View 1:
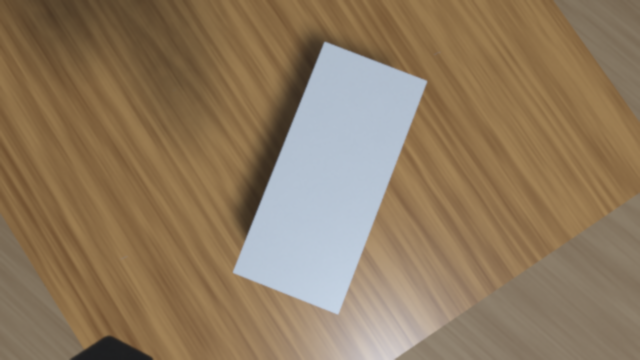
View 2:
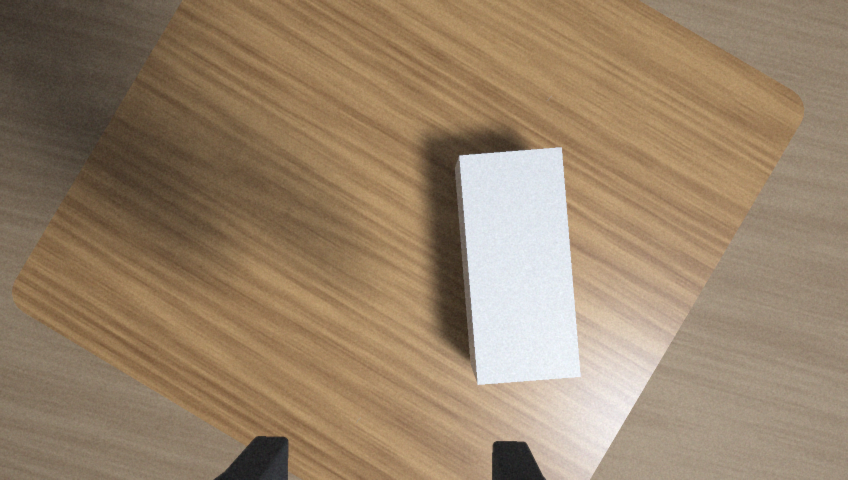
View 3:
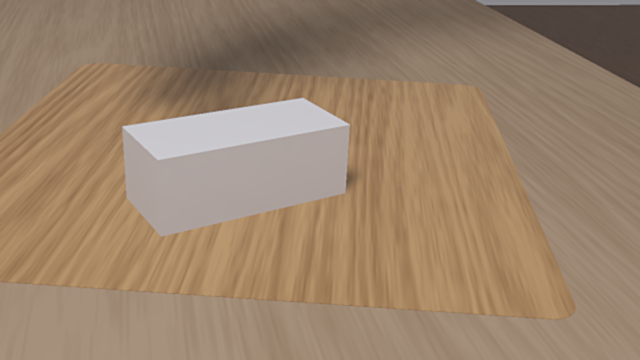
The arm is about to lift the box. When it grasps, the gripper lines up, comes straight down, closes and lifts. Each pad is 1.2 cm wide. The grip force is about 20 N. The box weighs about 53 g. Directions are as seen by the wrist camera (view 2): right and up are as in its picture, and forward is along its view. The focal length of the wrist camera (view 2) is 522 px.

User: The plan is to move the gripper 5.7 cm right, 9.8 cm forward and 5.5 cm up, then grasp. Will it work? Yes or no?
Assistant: Yes

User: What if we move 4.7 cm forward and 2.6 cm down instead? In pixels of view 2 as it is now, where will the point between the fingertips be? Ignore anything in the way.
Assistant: (397, 477)

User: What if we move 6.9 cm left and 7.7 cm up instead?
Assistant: (159, 207)

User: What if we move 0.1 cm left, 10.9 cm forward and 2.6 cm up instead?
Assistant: (401, 321)

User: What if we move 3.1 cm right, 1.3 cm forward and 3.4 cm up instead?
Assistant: (487, 342)

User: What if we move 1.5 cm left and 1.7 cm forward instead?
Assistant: (347, 442)

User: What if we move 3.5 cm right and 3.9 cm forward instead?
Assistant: (490, 419)
